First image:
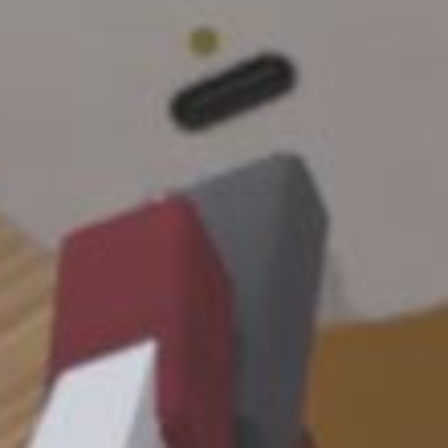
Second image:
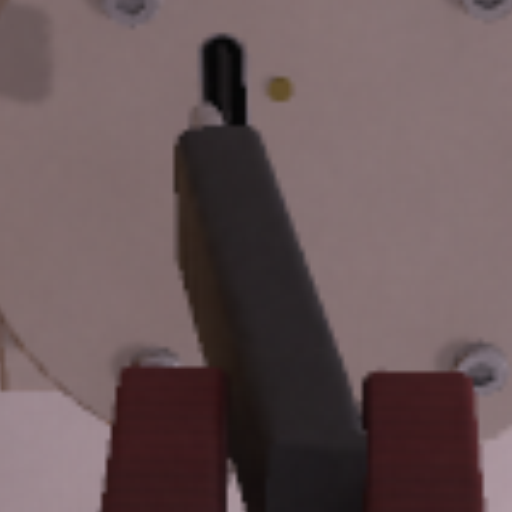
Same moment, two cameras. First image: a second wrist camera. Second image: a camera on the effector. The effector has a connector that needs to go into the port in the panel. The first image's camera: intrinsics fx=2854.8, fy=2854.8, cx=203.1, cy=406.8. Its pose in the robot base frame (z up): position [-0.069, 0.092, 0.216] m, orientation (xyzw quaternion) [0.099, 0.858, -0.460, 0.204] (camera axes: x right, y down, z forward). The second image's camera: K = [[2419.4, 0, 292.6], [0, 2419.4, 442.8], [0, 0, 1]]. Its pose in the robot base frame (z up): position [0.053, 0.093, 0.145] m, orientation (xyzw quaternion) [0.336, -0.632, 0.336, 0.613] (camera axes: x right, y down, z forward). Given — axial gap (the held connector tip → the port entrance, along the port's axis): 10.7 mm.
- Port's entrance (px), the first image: [232, 92]
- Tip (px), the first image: [240, 182]
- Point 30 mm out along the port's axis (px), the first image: [233, 323]
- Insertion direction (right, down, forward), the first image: [0.01, -0.55, 0.83]
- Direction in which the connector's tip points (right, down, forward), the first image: [0.09, -0.40, 0.91]
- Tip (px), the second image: [203, 152]
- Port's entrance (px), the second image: [224, 89]
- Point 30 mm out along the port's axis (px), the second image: [208, 281]
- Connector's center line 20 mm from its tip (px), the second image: [245, 283]
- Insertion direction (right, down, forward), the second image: [0.01, -0.56, 0.83]
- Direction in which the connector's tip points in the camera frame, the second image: [-0.17, -0.55, 0.82]
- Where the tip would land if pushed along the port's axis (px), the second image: [209, 89]
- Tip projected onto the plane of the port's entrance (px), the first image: [239, 106]
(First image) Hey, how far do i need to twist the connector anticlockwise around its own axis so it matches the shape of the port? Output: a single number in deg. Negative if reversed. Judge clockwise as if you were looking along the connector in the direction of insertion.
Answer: 2
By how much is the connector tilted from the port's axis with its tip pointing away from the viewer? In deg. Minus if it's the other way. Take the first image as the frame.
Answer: 10
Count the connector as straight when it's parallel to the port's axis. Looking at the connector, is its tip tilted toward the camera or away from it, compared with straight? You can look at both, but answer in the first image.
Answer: away
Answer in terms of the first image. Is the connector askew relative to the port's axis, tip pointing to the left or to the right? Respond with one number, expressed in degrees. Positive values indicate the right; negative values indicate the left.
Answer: 5
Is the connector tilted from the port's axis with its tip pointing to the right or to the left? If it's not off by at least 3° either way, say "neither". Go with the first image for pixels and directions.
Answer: Right
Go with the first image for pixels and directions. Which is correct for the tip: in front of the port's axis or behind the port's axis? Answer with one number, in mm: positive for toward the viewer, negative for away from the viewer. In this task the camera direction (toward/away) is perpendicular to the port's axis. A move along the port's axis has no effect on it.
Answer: -1
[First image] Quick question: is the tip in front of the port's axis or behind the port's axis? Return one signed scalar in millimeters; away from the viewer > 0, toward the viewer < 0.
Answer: 1
